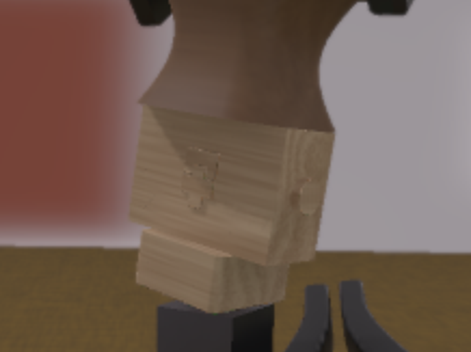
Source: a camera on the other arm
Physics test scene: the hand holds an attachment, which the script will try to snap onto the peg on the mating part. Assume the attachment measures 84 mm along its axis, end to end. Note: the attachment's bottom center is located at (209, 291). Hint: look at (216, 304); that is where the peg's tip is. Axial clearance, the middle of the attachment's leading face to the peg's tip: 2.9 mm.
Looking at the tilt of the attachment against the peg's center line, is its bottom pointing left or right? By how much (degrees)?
Left, 6.1°
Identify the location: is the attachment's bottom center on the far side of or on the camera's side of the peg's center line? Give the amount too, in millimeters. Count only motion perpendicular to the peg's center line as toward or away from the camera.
Camera's side, 2.4 mm
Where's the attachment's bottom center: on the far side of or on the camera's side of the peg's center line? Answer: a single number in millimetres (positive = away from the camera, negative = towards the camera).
-2.4
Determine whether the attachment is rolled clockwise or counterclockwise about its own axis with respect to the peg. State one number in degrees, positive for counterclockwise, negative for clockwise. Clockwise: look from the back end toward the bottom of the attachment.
-10.9
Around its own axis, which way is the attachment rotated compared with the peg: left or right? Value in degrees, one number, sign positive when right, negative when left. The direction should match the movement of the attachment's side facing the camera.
-10.9
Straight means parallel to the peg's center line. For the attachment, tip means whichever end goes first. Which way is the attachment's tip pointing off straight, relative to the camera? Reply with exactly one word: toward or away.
away
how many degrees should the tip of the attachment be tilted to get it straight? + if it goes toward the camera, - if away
+4.4°
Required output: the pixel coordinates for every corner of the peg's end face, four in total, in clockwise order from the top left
(156, 305), (203, 292), (274, 303), (232, 318)
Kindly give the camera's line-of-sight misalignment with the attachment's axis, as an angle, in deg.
74.8°
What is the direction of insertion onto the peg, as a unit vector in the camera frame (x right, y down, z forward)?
[-0.05, 0.99, 0.15]
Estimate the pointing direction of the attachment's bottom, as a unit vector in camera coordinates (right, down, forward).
[-0.16, 0.96, 0.21]
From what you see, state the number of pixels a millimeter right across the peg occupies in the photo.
5.2
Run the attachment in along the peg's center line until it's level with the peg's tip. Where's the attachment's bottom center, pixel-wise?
(209, 306)
